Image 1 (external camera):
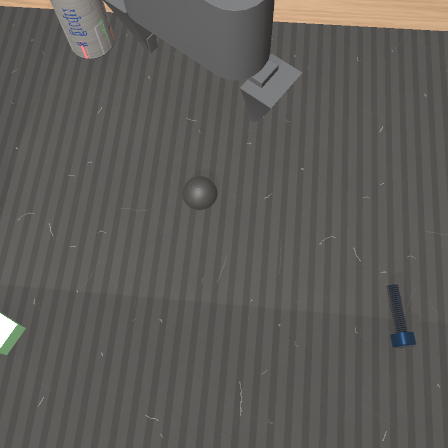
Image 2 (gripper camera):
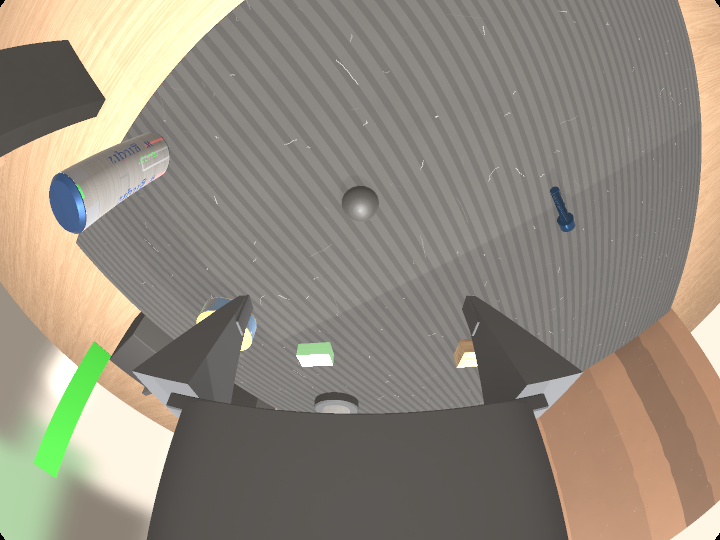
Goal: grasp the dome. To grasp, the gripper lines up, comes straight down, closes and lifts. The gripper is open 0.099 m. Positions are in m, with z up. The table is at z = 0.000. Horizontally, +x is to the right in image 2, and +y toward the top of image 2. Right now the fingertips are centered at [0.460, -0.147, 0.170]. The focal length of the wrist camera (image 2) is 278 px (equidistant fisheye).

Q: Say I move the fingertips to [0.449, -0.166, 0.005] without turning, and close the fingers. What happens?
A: It's held firmly, and lifts cleanly.

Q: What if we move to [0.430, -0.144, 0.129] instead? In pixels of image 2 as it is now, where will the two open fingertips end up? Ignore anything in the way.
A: [225, 251] and [392, 250]

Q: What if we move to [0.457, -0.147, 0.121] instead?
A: [270, 245] and [434, 246]

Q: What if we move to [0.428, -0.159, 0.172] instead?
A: [203, 319] and [396, 325]

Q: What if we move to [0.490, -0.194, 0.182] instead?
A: [322, 380] and [495, 372]
